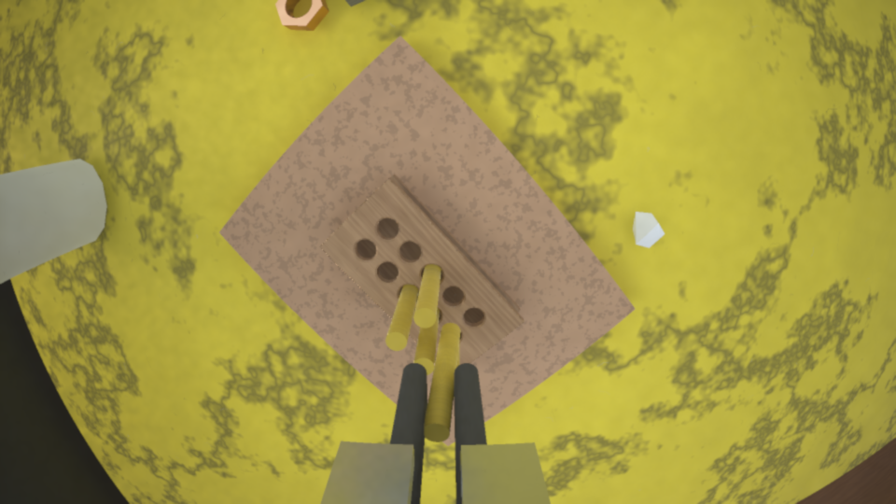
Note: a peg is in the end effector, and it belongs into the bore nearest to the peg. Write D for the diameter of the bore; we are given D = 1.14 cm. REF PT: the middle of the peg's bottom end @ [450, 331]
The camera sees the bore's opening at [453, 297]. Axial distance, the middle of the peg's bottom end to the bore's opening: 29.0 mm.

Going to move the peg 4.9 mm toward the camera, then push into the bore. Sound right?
No. Swing the peg's rear end 3° right and 3° toward the camera, pivoting on its tip. Then make that move, and slide it straight in.
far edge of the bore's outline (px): [453, 307]
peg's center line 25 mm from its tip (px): [446, 362]
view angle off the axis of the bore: 23°
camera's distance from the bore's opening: 21.4 cm
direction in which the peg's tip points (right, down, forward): [0.08, -0.34, 0.94]
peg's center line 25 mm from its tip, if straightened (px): [450, 359]
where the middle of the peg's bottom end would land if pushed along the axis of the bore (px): [451, 305]
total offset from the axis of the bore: 5.0 mm
